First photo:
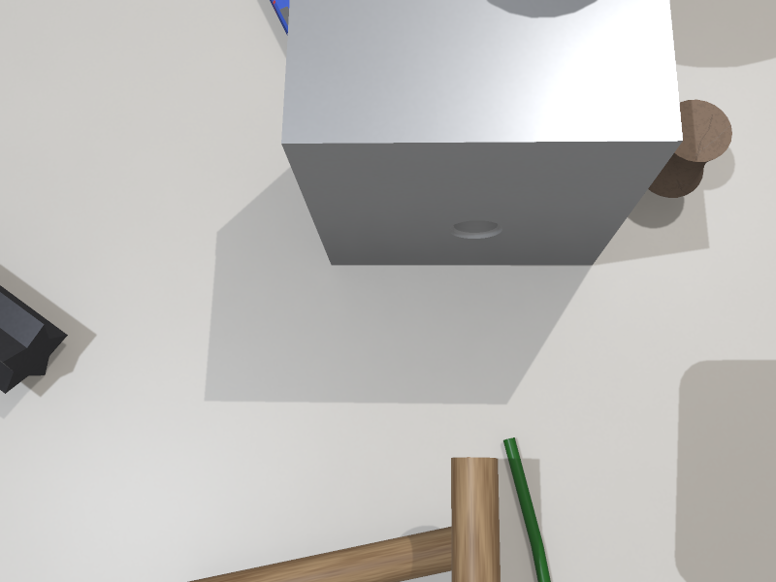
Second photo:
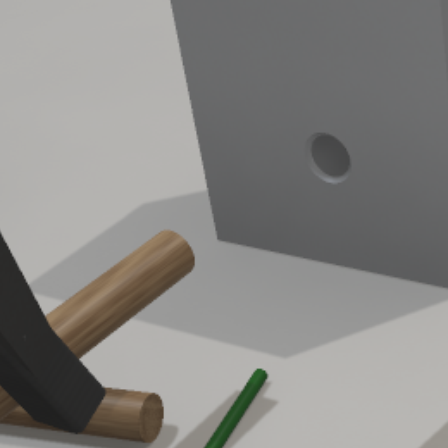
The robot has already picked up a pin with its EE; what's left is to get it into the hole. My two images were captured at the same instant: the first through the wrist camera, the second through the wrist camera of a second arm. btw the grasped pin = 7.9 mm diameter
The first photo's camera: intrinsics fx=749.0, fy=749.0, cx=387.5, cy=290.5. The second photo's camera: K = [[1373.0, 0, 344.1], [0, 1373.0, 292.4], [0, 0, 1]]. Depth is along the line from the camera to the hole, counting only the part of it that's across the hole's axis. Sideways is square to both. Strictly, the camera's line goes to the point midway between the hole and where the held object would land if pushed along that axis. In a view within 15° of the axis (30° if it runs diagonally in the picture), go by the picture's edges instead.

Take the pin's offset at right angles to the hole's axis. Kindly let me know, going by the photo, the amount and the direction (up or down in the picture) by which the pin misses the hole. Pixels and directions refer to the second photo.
Up, 3.0 mm
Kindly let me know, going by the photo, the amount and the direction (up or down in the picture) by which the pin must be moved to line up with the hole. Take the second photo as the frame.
Down, 3.0 mm
